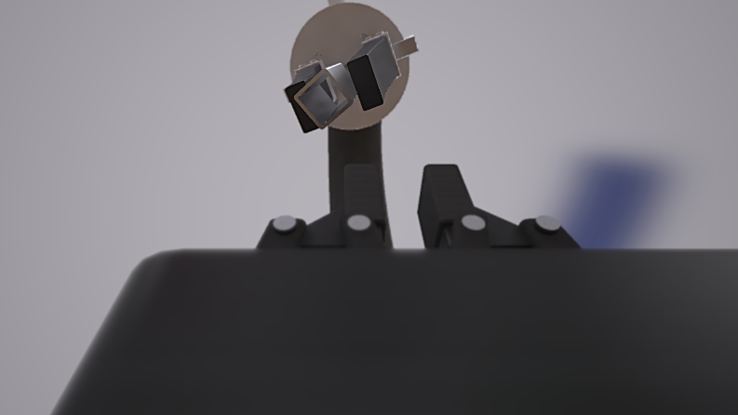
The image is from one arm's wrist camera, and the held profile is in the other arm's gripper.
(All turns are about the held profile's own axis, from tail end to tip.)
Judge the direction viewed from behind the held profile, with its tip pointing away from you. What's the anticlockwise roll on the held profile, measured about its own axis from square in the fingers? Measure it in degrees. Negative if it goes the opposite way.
-20
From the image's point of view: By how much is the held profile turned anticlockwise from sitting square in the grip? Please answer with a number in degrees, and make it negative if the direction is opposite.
20
